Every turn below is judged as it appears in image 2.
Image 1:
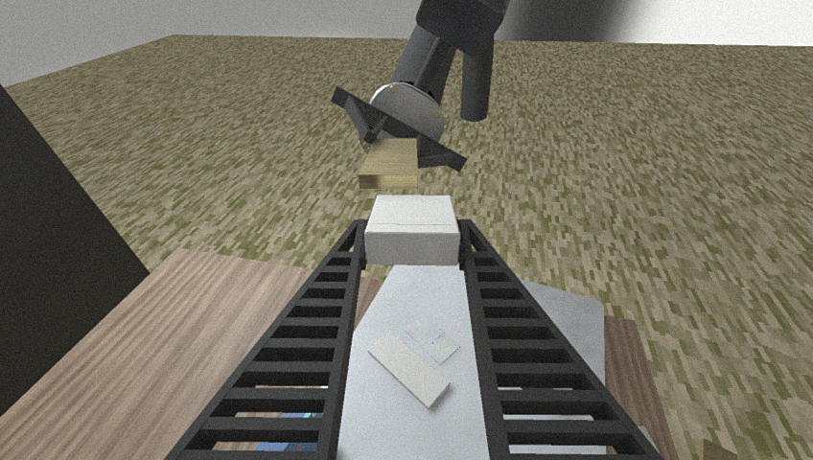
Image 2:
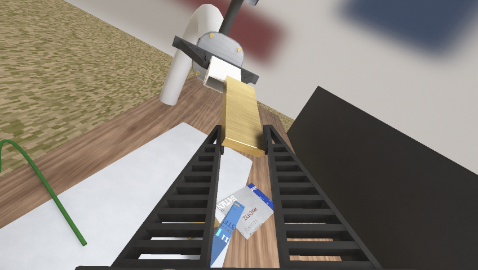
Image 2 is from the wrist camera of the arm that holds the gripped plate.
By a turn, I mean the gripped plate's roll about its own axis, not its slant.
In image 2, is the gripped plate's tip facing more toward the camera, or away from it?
away
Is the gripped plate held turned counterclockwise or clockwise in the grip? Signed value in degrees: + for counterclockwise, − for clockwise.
-28
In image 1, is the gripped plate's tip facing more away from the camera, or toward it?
toward
